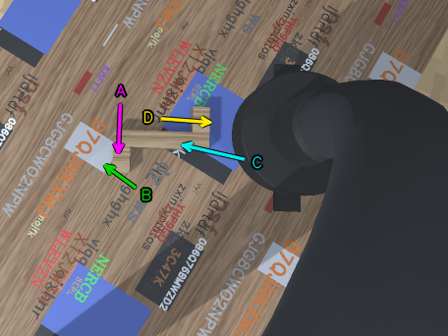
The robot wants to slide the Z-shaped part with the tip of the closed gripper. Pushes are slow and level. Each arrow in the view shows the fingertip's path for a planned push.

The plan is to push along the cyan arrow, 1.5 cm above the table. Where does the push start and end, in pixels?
From (243, 159) to (183, 145)

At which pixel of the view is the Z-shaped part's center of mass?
(160, 140)

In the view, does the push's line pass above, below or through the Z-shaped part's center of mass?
Through it

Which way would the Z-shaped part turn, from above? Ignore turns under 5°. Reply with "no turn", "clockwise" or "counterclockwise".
no turn
